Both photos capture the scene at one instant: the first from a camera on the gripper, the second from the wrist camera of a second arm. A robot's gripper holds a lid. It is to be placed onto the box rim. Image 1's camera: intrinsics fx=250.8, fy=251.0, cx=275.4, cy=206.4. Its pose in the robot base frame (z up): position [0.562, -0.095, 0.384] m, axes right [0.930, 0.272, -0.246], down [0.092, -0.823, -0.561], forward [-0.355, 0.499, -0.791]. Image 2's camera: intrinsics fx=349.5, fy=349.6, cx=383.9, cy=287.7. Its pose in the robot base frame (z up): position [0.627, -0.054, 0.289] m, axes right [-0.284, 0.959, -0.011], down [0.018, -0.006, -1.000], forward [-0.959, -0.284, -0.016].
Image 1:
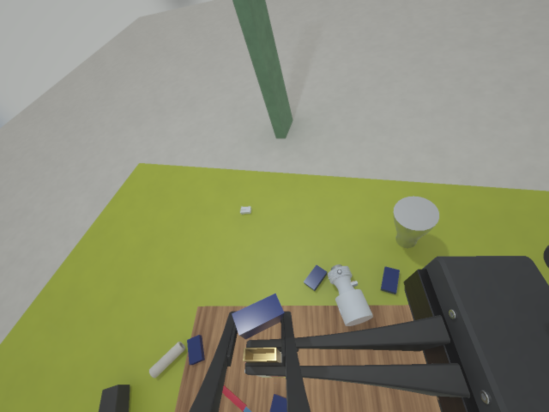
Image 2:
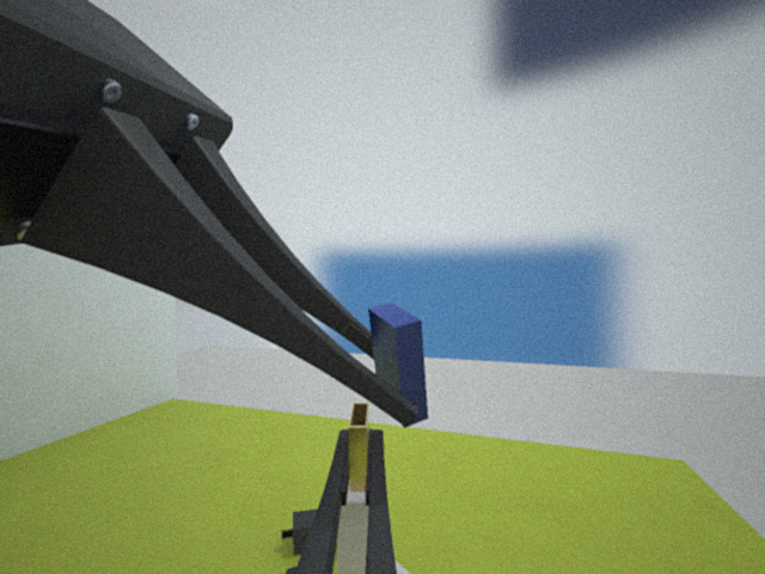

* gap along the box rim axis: 2.5 mm
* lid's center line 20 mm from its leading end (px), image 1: (259, 317)
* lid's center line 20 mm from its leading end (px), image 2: (396, 354)
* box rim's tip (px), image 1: (259, 354)
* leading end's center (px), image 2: (401, 407)
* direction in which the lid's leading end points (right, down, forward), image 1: [-0.03, 0.51, 0.86]
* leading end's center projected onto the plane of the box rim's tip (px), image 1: (261, 323)
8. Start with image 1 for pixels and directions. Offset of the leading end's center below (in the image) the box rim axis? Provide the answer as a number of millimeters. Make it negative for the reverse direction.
-14.3
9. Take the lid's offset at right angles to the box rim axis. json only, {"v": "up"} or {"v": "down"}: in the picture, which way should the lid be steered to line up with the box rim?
{"v": "down"}
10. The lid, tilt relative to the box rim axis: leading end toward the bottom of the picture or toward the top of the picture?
up
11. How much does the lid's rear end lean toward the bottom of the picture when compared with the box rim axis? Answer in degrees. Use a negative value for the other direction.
5.5
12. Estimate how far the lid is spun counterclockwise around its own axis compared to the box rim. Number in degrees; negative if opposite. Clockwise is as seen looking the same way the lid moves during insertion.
24.4
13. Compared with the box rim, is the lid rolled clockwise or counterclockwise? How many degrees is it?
24.4 degrees counterclockwise
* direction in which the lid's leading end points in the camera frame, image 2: [0.10, 0.95, 0.29]
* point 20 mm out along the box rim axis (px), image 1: (251, 349)
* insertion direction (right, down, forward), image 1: [0.12, 0.58, 0.80]
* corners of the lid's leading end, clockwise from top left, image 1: (239, 322), (274, 306), (280, 321), (245, 339)
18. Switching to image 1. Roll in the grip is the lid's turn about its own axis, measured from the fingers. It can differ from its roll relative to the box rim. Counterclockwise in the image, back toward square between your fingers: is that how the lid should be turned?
No
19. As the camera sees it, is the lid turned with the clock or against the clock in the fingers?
against
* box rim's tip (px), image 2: (359, 414)
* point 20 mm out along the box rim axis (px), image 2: (358, 357)
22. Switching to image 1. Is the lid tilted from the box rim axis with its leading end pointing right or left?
left
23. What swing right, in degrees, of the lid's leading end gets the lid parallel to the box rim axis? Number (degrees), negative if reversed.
8.2
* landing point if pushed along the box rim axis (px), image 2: (401, 414)
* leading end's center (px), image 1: (260, 322)
